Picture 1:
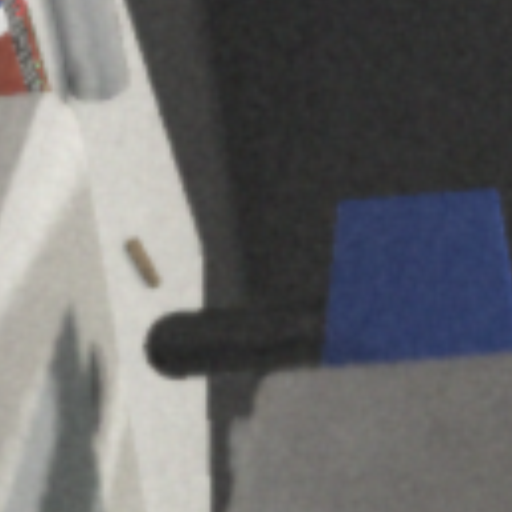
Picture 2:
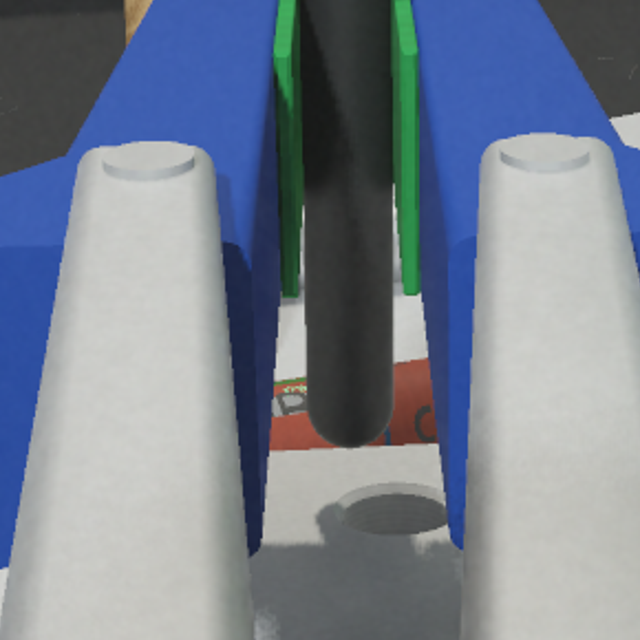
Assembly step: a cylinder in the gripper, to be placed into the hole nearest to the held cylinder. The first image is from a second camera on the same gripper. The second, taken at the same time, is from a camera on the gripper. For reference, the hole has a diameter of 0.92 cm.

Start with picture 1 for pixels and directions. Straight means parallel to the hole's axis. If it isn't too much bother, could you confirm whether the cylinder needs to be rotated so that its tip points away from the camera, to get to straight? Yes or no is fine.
No
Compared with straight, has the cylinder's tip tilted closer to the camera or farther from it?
Farther from the camera.
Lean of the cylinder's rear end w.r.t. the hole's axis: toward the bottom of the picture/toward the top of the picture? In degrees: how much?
down, 1°
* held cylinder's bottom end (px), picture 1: (144, 348)
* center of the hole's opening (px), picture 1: (100, 392)
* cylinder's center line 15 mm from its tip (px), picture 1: (280, 335)
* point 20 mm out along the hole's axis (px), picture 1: (281, 370)
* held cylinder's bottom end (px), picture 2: (350, 443)
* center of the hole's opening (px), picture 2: (396, 508)
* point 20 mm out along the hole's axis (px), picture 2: (396, 282)
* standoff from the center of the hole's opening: 5.2 mm
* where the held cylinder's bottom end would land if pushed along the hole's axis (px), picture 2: (351, 500)
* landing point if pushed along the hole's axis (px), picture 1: (97, 353)
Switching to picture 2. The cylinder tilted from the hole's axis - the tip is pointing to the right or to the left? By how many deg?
0°
